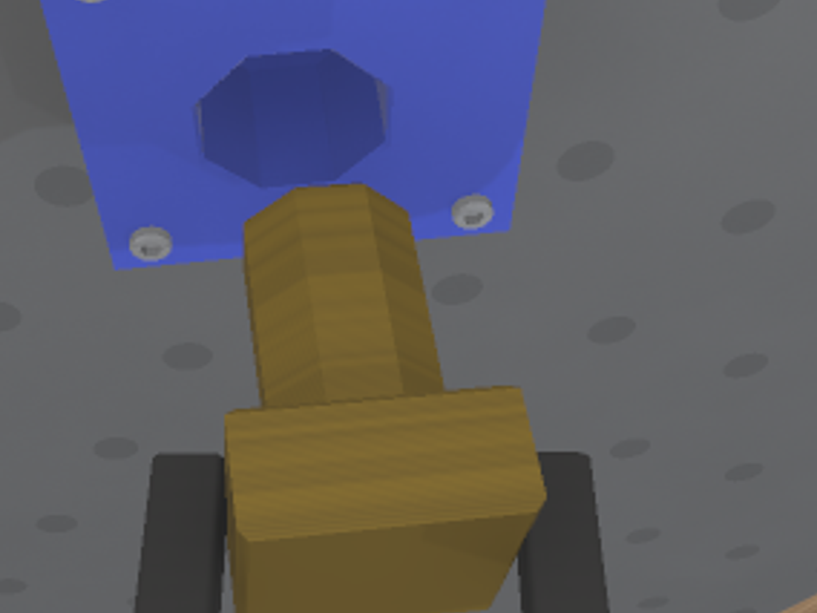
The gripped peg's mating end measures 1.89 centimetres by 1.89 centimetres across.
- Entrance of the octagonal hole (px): (294, 126)
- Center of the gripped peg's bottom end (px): (323, 232)
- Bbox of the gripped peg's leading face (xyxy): [248, 183, 398, 276]
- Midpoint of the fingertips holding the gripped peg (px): (370, 472)
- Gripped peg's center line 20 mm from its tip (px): (347, 381)
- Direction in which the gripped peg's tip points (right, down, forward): [-0.14, -0.88, 0.46]
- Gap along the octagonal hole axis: 11.2 mm
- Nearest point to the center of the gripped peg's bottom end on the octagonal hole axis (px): (303, 200)
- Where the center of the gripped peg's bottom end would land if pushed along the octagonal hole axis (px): (313, 159)

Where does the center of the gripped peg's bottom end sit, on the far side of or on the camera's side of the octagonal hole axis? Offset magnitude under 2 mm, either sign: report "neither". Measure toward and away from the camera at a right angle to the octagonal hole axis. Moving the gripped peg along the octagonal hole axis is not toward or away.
Far side

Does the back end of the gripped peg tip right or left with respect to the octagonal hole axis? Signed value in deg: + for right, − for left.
1.4

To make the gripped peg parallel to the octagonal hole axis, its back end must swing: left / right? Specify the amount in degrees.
1.4° left

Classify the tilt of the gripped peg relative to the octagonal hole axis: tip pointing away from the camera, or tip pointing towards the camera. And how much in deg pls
2.9° towards

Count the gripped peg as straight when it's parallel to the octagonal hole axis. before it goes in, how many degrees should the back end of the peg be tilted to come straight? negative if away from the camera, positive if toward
+2.9°
